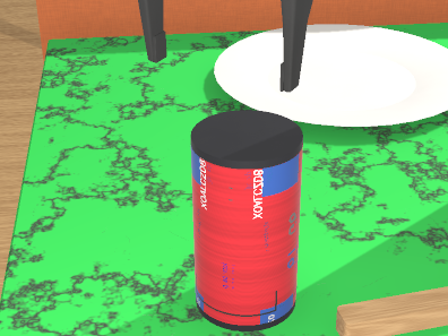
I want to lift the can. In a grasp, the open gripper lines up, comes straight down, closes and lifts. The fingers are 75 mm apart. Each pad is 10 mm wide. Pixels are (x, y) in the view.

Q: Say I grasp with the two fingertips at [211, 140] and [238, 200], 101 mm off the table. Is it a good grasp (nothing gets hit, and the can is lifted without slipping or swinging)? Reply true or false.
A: true
